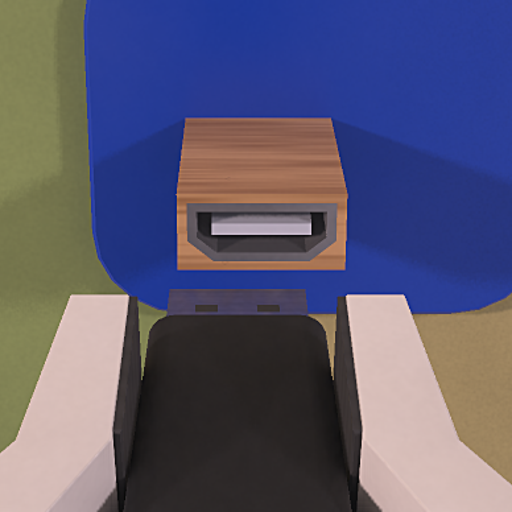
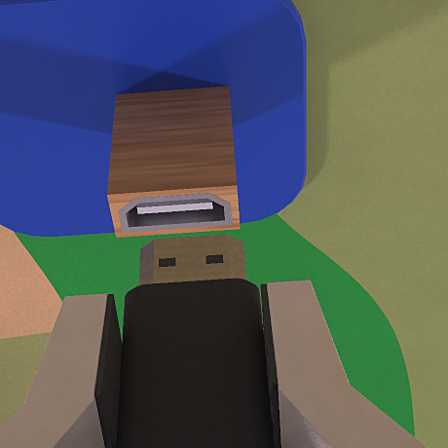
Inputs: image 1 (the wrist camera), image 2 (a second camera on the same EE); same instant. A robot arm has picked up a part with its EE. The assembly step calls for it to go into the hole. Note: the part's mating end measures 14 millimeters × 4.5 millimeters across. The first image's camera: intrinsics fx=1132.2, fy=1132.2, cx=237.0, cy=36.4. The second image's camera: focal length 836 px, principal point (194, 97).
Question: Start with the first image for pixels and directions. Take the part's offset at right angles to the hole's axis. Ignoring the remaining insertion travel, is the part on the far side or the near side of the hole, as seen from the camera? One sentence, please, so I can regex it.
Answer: It is on the far side.
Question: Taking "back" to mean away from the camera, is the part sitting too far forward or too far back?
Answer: too far back
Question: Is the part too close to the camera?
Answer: No.
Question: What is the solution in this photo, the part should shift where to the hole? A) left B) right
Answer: B
